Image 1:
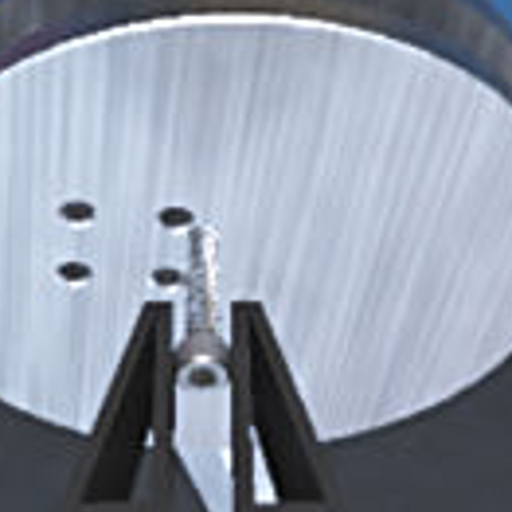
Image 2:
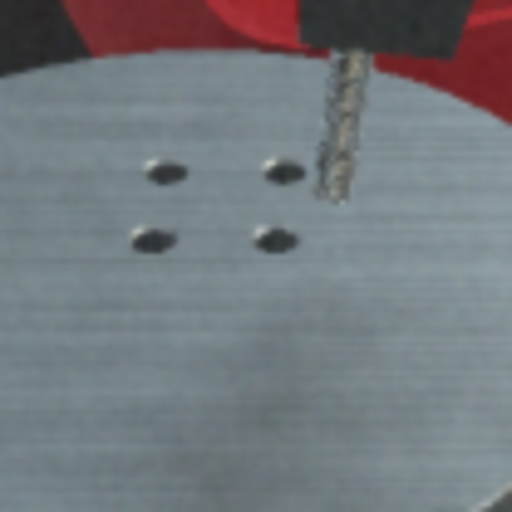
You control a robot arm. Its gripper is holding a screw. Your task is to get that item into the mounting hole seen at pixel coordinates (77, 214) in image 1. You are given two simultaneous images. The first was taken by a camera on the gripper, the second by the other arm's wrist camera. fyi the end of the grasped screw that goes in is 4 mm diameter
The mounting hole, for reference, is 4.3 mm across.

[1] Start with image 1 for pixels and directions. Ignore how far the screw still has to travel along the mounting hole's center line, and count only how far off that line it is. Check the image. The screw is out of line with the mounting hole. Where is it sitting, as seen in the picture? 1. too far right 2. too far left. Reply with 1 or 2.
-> 1
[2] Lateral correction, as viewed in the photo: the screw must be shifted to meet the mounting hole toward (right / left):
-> Left
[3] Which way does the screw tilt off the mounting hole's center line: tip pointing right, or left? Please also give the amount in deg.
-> 0.8° right
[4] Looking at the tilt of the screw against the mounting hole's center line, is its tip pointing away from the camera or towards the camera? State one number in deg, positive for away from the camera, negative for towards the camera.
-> +9.7
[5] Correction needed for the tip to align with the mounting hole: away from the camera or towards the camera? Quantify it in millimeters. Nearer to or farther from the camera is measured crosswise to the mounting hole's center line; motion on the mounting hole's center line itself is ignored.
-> 5.4 mm away
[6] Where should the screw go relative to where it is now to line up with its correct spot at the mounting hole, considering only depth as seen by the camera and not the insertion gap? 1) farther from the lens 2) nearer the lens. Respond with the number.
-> 1
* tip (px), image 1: [202, 236]
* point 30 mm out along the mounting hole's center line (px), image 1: [63, 416]
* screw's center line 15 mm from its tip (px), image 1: [202, 323]
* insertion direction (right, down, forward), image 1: [-0.01, -0.75, 0.66]
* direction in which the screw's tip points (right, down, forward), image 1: [-0.01, -0.63, 0.78]
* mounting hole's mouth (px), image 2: [284, 170]
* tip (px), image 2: [332, 193]
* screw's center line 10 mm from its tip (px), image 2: [344, 109]
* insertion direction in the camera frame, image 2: [-0.03, 0.78, 0.62]
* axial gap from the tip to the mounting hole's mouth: 7.6 mm
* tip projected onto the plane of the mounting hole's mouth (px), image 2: [335, 254]
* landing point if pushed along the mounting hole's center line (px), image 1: [202, 190]
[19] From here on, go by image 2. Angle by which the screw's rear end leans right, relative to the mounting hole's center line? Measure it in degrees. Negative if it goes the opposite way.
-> +9.7
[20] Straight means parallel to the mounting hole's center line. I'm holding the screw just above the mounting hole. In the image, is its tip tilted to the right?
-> No
